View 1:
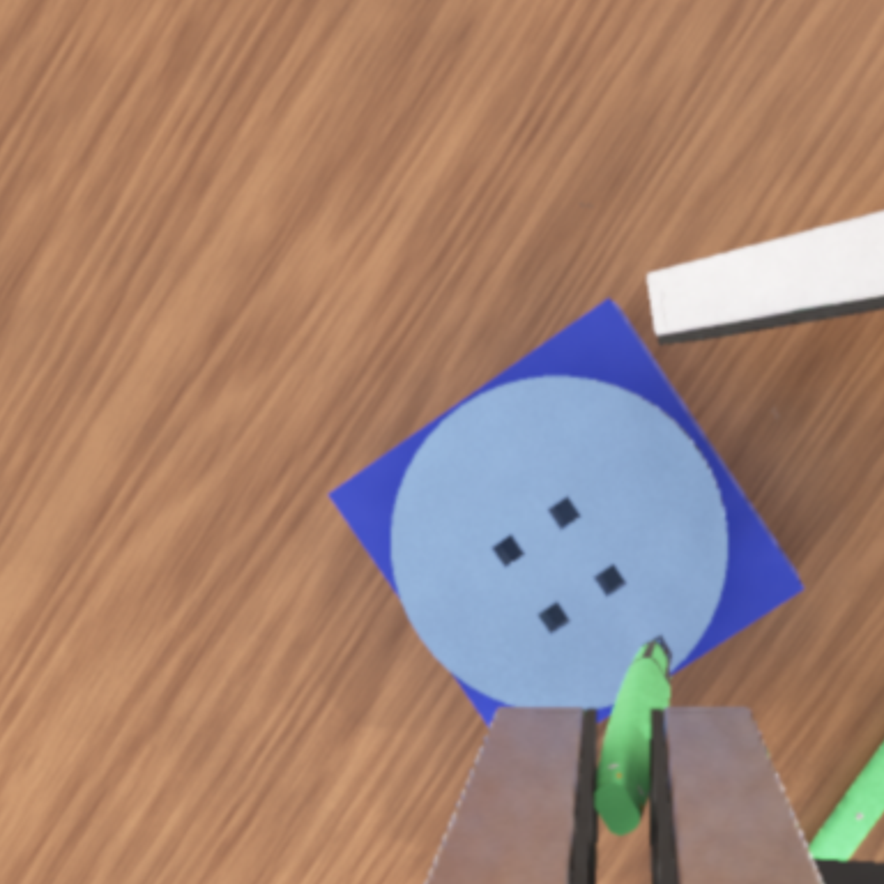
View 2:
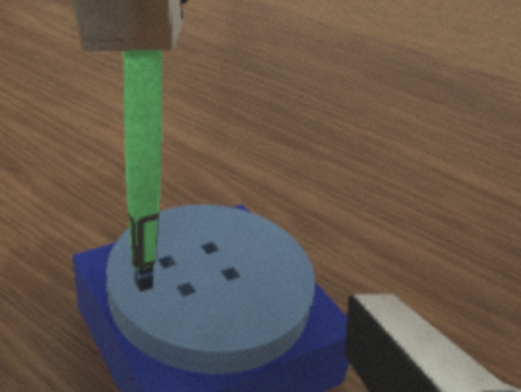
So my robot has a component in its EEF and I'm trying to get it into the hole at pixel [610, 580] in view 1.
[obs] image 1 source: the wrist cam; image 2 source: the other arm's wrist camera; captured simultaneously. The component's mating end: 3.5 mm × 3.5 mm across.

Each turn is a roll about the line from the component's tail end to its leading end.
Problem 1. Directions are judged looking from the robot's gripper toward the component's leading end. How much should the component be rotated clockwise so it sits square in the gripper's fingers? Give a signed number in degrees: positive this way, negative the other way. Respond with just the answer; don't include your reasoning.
30

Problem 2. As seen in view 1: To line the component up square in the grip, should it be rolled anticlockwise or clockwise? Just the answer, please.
Clockwise

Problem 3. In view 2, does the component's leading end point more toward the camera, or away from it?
Away
